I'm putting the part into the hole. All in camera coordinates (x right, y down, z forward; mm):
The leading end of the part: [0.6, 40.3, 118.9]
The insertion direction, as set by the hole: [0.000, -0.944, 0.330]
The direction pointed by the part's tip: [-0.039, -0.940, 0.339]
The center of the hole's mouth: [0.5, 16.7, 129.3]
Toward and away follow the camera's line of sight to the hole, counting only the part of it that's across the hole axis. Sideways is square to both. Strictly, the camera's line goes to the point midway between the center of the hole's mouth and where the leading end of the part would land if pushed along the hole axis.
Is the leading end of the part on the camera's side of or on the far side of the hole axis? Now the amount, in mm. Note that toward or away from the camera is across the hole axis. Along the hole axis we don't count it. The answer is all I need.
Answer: 2.1 mm to the camera's side

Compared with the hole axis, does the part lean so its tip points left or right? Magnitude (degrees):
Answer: 2° left

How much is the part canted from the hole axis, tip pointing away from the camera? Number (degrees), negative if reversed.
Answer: +1
